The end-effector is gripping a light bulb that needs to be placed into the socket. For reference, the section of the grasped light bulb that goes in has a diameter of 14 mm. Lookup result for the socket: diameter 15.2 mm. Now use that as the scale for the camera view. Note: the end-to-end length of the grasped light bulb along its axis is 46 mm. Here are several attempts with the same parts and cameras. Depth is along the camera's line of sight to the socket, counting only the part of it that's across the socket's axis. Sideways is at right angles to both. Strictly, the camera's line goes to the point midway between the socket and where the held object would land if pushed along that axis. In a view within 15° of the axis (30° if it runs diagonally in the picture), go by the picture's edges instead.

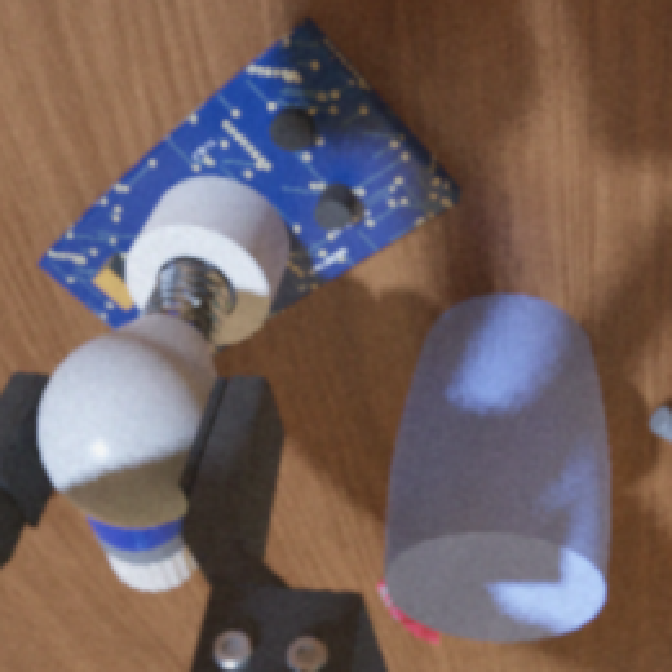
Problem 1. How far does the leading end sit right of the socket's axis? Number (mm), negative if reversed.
0.0
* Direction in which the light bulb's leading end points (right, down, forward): [0.01, -0.72, 0.69]

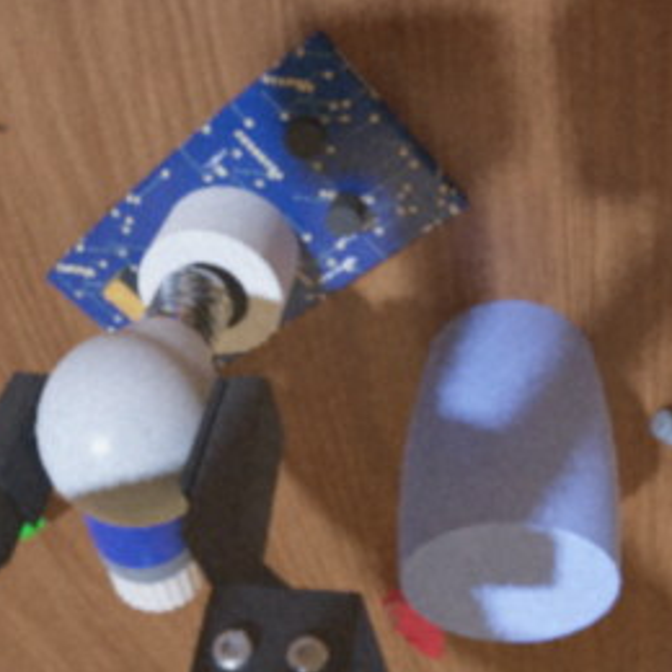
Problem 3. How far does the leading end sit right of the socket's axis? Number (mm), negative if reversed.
-2.0
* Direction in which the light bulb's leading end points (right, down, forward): [0.00, -0.68, 0.74]

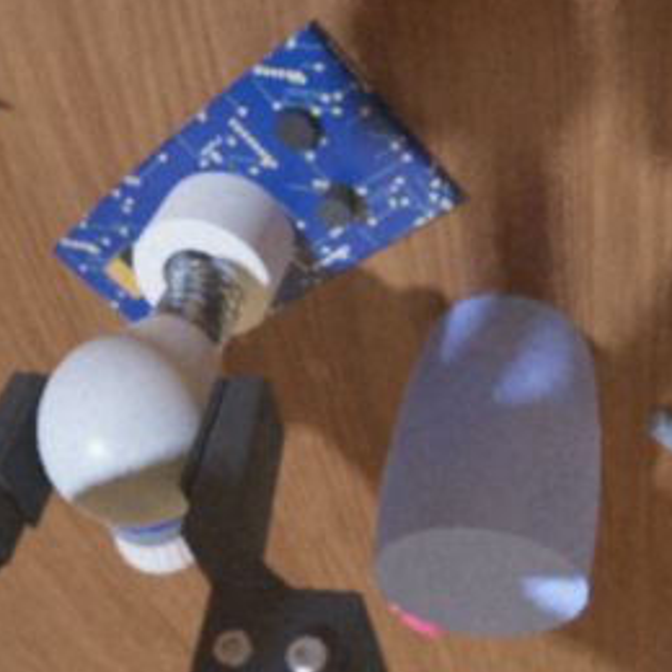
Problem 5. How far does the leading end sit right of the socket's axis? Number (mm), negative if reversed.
2.1
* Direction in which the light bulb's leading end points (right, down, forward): [0.09, -0.71, 0.69]

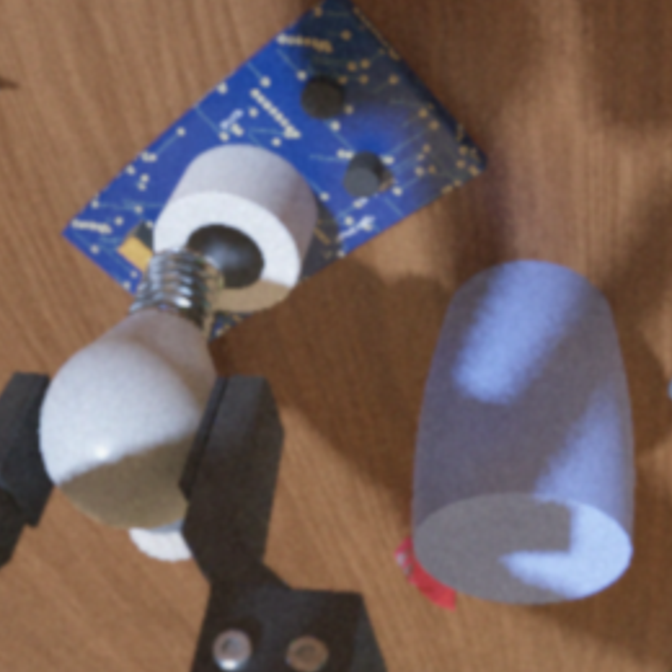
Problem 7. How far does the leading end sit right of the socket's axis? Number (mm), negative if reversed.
-5.0
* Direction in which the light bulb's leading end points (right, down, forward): [0.00, -0.82, 0.58]

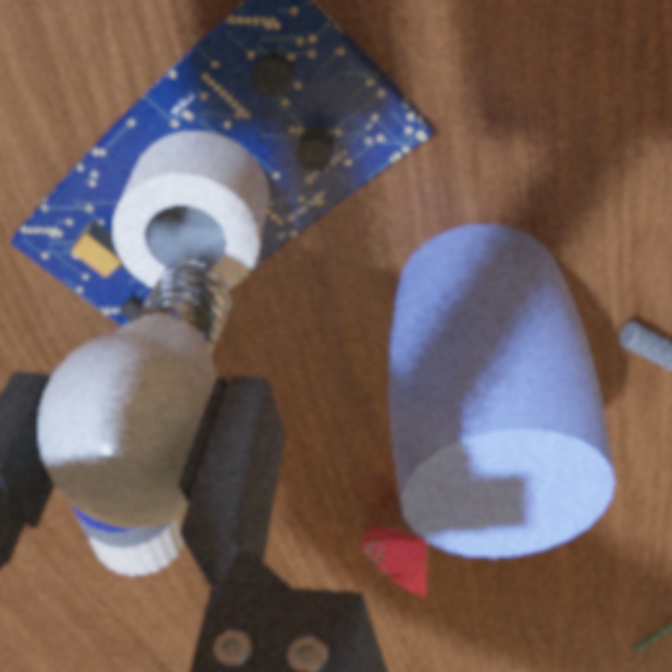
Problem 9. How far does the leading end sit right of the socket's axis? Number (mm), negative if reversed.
4.1
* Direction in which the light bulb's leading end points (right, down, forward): [0.01, -0.72, 0.69]

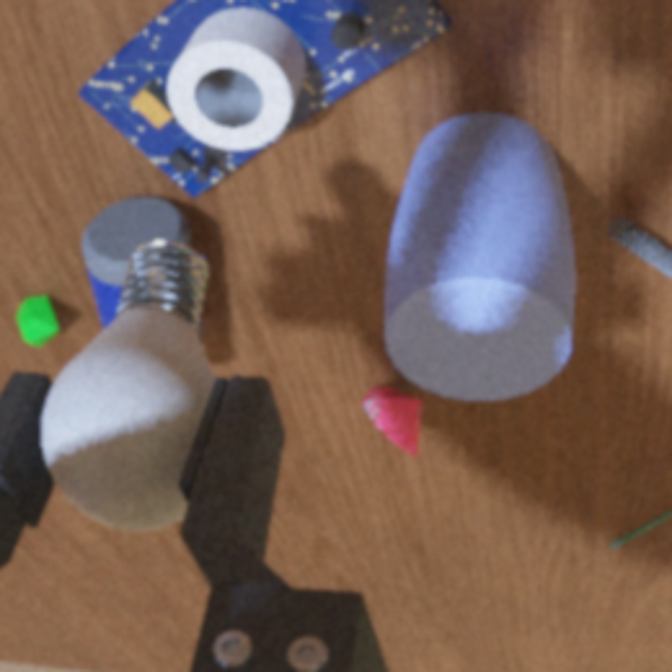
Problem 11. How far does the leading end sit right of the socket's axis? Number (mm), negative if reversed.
2.3
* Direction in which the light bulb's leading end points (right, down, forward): [-0.07, -0.87, 0.50]

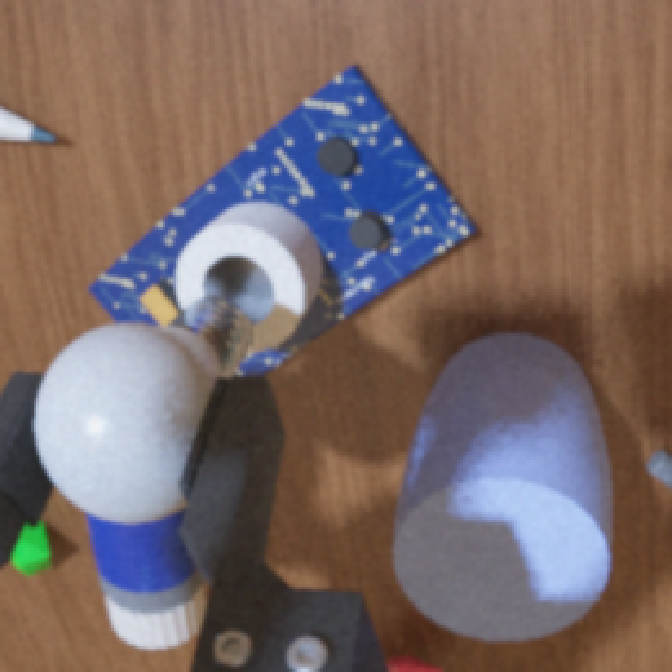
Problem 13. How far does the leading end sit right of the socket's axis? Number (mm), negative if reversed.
2.3
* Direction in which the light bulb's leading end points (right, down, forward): [0.11, -0.49, 0.87]

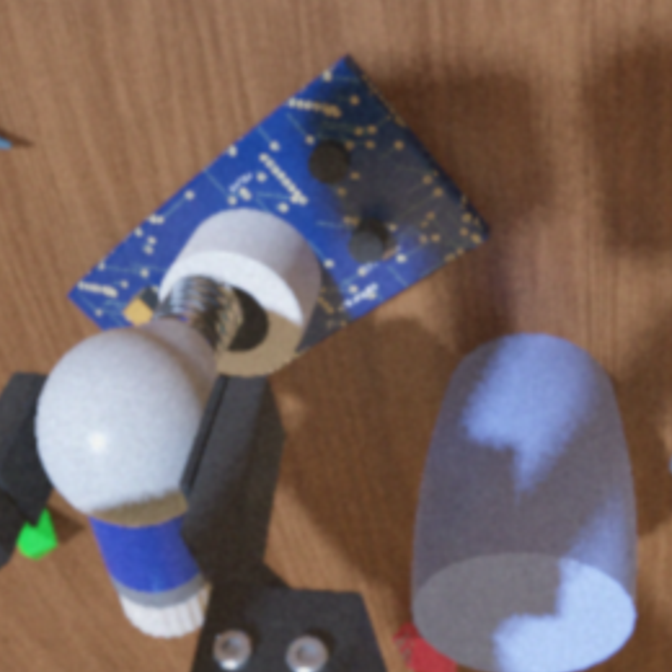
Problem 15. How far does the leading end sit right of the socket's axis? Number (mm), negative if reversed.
-4.7
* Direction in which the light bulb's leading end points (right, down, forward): [0.05, -0.64, 0.77]
